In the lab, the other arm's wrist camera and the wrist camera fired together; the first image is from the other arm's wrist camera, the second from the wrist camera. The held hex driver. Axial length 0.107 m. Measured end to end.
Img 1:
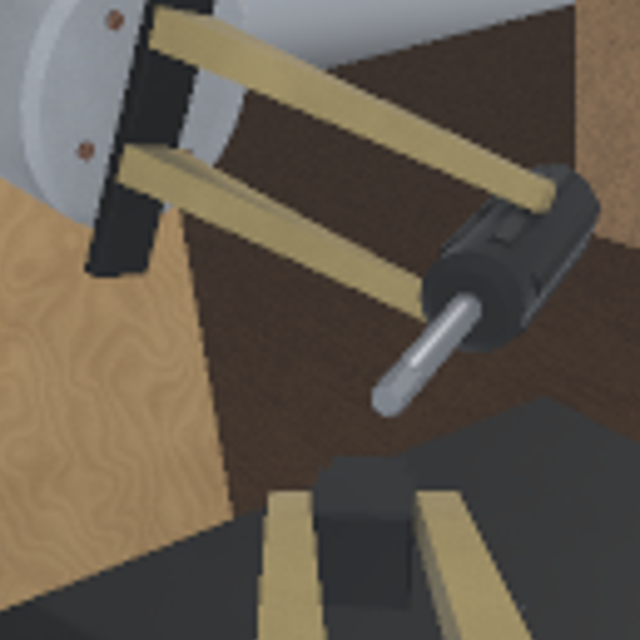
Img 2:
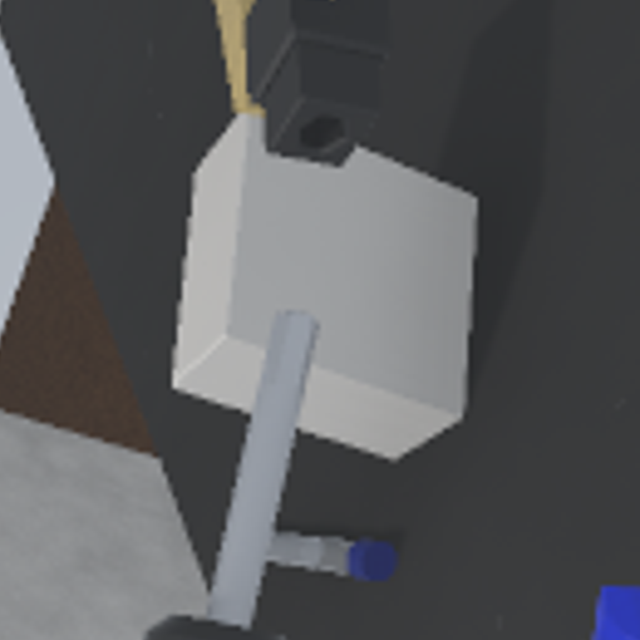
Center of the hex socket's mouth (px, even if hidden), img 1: (368, 491)
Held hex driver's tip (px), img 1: (385, 402)
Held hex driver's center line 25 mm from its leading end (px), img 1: (435, 344)
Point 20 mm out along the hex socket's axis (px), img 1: (373, 443)
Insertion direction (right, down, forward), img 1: [-0.15, 0.41, -0.90]
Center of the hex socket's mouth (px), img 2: (322, 135)
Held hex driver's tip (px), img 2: (297, 317)
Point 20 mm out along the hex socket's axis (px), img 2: (331, 262)
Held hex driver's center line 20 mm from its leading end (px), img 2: (264, 463)
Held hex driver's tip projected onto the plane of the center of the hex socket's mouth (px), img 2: (286, 137)
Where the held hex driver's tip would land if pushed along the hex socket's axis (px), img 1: (379, 464)
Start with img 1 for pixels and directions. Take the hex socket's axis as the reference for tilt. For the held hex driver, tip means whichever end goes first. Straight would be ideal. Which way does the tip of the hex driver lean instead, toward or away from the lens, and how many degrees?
Away from the lens, 10°
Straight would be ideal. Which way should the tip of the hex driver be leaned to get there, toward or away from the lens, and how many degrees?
Toward the lens, 10°
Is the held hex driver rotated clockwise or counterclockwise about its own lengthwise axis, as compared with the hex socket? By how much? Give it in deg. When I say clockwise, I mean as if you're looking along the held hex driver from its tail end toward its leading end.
Unclear from this view: probably between 13° clockwise and 16° counterclockwise. A closer look or another angle would help.
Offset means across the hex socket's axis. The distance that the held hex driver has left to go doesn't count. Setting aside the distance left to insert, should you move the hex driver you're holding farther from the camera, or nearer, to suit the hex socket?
Farther
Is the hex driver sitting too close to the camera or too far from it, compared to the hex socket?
Too close
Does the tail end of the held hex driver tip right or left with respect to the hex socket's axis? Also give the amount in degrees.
20° right
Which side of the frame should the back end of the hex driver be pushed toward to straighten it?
Left
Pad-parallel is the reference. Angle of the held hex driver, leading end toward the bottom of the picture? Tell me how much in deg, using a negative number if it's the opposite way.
+14
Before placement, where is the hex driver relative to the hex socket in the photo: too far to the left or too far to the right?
It's too far to the right.
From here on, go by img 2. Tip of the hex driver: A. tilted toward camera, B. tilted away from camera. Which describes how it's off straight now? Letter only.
A
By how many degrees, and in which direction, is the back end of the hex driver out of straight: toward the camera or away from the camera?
14°, away from the camera
